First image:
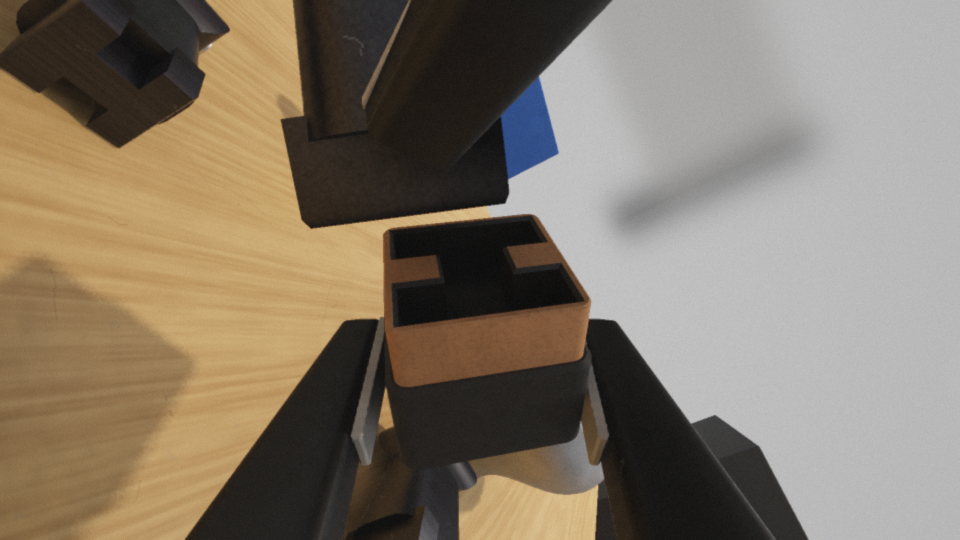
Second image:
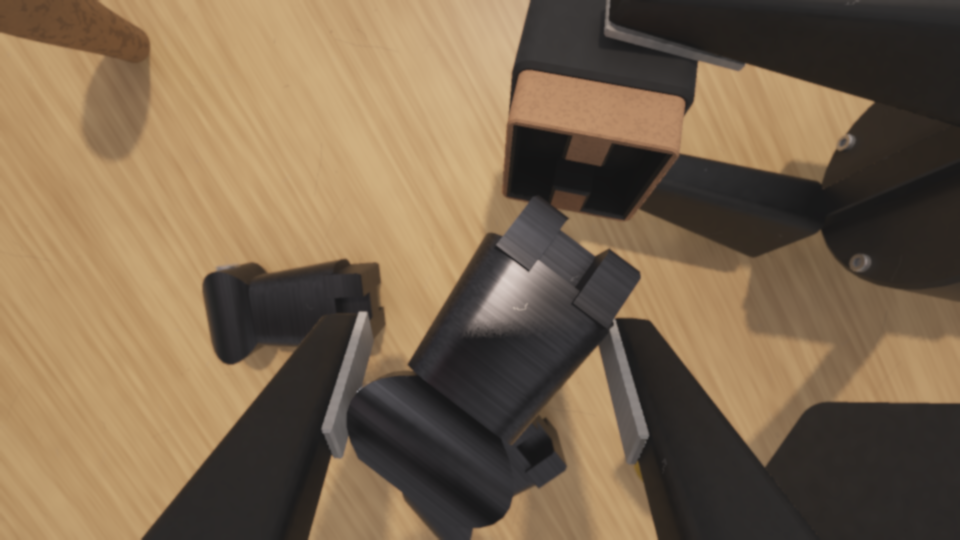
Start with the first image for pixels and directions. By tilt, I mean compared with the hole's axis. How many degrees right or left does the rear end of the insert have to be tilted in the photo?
4° right.

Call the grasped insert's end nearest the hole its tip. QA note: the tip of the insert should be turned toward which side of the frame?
Left

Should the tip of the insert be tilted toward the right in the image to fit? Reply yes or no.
no

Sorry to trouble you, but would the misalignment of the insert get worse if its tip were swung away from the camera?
No

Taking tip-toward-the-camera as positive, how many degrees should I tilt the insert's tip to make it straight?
-23 degrees

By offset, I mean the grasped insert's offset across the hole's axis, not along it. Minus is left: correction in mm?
8.3 mm

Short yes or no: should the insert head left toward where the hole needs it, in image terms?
No

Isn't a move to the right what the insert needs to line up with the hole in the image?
Yes

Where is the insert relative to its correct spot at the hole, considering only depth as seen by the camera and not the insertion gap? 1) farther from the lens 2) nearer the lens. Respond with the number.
2
